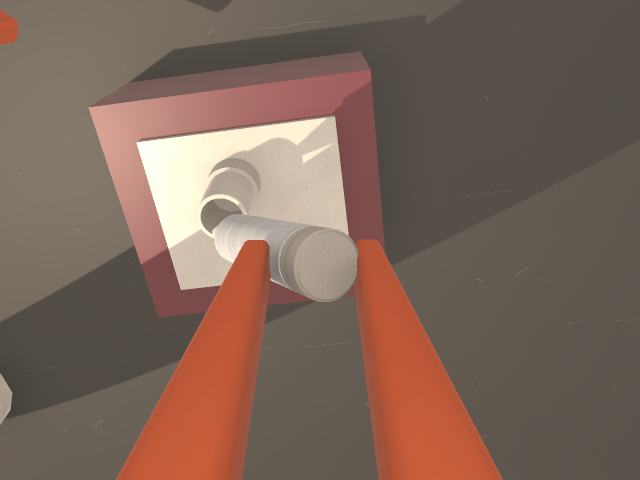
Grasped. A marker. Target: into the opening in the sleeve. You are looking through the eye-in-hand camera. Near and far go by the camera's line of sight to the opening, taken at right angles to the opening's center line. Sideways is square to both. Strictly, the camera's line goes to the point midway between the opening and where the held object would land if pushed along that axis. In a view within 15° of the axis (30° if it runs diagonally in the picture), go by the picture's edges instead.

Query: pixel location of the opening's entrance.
(221, 218)

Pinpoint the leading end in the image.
(213, 230)

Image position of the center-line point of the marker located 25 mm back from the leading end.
(229, 235)

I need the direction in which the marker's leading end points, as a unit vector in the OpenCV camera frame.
[-0.44, -0.09, 0.89]

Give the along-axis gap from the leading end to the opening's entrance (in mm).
7 mm

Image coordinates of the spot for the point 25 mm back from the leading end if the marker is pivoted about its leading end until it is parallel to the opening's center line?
(202, 259)

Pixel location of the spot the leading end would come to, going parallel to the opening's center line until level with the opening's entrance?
(216, 223)

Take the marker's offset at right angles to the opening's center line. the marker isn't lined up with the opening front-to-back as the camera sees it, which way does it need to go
forward, toward the camera

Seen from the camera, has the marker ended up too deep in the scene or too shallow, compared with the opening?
Too deep

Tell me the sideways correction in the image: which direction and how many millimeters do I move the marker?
Right, 2 mm

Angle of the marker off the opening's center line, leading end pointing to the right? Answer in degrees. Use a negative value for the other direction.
-15

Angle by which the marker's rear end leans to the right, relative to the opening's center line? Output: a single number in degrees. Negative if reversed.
15

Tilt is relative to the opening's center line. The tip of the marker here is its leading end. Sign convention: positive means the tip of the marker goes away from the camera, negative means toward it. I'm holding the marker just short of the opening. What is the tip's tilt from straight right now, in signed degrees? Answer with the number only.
30

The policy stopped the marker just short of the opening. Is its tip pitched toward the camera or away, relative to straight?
Its tip is pitched away from the camera.
